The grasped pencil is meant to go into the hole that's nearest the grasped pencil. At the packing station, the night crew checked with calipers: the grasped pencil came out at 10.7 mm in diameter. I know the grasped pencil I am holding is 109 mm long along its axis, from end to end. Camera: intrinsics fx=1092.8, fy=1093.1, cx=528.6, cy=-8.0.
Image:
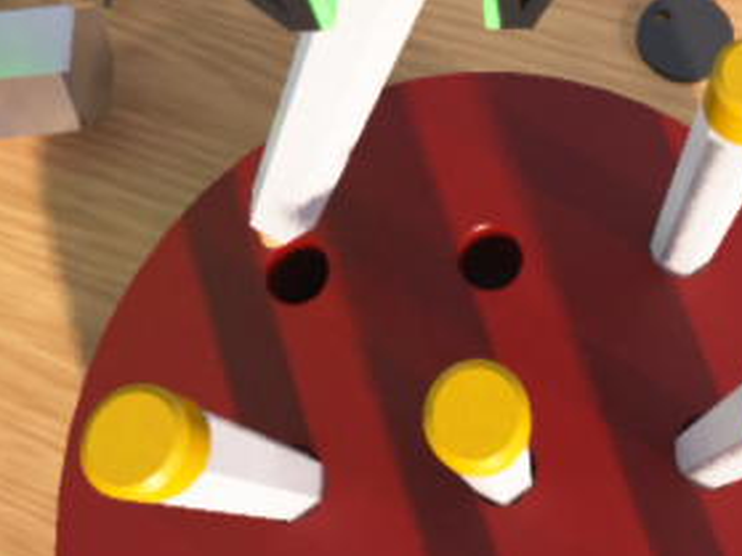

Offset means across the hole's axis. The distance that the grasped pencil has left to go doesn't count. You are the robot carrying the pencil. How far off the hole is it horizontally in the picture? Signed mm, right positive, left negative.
-1.1 mm
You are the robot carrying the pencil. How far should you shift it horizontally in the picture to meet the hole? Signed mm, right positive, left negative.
+1.1 mm
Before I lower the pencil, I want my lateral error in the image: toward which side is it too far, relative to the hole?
The left.
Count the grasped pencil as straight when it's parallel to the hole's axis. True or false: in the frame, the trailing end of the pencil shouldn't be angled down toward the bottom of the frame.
False
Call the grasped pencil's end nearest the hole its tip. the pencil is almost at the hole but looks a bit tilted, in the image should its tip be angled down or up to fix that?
its tip should be angled up.
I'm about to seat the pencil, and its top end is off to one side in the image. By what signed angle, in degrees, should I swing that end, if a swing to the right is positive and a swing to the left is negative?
-19°
